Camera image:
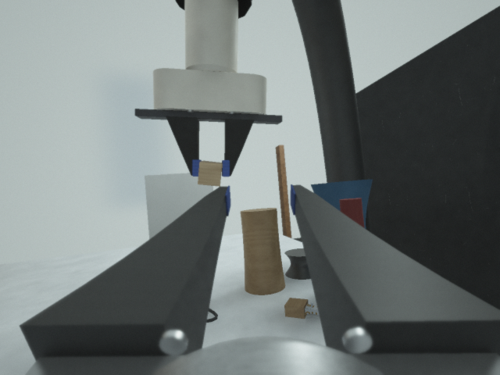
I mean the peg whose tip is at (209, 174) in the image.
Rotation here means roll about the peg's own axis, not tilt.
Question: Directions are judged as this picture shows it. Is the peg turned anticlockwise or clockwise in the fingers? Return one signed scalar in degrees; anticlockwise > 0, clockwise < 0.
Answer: -5.2

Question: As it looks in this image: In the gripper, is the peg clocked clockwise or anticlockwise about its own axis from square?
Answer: Clockwise
